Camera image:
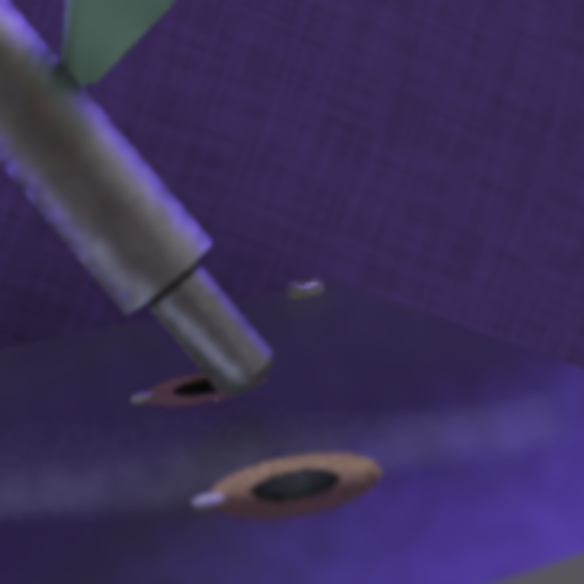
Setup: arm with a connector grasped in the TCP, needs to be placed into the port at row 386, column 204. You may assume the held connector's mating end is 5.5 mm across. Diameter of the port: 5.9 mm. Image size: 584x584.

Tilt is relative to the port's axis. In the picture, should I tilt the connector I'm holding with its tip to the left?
Yes

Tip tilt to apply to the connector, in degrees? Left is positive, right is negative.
+30°

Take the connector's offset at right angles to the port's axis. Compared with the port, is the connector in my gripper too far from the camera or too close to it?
It's too close to the camera.

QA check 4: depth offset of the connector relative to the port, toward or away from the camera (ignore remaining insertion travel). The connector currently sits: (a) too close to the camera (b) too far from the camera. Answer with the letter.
a

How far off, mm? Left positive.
-4.3 mm

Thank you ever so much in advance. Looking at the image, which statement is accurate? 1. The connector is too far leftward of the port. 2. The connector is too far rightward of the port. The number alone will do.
2

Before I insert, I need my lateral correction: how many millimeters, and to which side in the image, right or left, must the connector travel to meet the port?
4.3 mm, left
